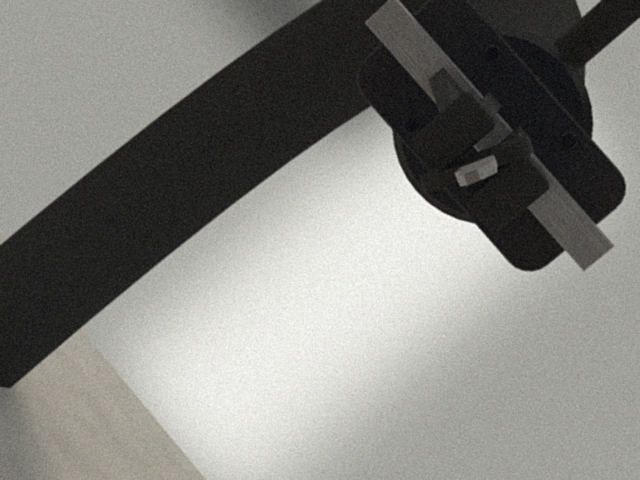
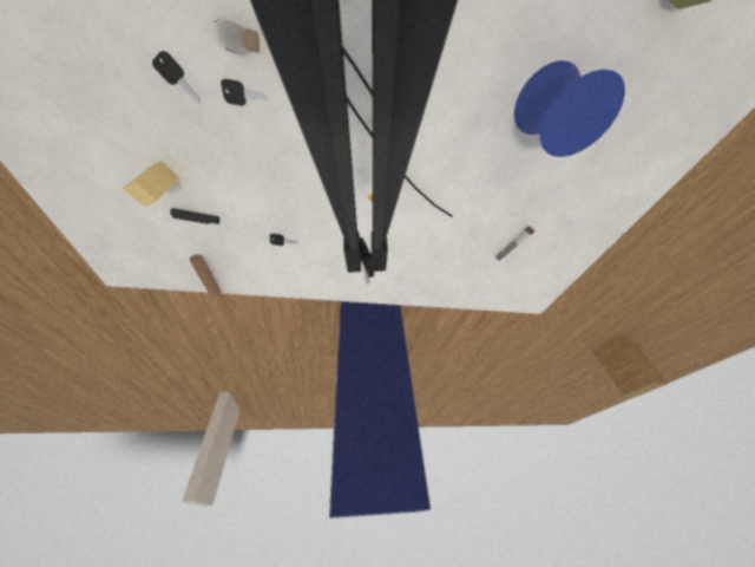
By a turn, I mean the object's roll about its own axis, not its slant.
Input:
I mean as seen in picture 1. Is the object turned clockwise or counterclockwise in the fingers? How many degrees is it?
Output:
Clockwise, 20°

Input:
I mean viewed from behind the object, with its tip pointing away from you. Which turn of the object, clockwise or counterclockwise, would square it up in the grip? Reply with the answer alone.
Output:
Clockwise

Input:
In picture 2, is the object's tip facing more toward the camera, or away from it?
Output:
Away
